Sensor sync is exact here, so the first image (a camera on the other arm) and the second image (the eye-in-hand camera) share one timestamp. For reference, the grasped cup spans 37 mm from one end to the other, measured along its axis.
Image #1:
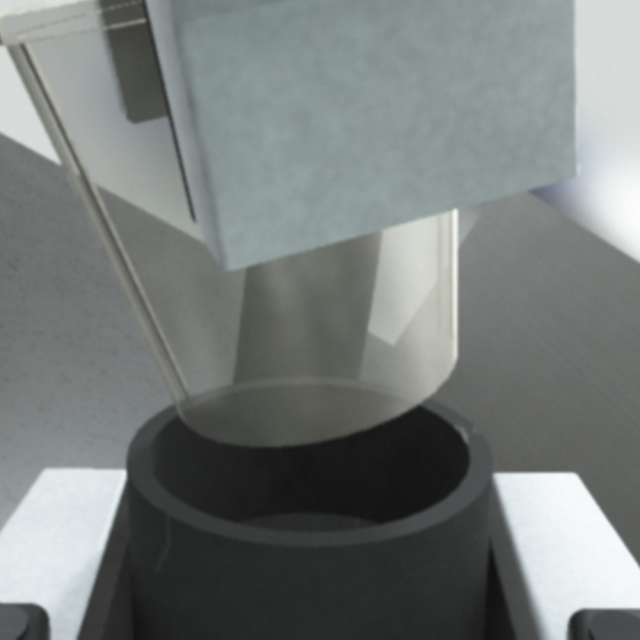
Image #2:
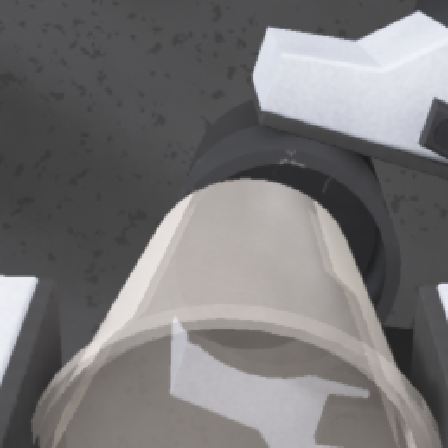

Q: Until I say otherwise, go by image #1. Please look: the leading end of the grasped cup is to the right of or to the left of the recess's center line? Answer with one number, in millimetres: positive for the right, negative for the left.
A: 0.5
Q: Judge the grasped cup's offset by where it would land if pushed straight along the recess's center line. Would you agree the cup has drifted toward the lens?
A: No
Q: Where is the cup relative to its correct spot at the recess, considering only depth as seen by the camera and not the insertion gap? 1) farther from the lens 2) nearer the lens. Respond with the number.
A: 1
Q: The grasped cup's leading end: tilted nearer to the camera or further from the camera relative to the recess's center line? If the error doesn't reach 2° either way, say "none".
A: Further
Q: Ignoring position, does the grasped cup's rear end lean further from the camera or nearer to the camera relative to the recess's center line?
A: Nearer
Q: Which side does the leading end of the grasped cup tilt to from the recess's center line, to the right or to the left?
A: Right
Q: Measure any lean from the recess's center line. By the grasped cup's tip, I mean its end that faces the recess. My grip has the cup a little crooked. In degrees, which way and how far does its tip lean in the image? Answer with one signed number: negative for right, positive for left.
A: -12°
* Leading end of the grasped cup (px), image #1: (316, 370)
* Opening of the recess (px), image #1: (309, 446)
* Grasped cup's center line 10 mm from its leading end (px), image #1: (293, 270)
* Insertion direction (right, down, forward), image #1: [-0.01, 0.97, 0.24]
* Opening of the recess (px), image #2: (280, 266)
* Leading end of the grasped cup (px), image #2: (250, 268)
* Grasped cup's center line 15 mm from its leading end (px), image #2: (244, 344)
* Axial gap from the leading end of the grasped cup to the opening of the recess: 5.5 mm
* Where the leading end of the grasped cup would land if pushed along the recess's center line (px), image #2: (251, 252)
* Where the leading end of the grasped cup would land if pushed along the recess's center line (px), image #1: (315, 425)
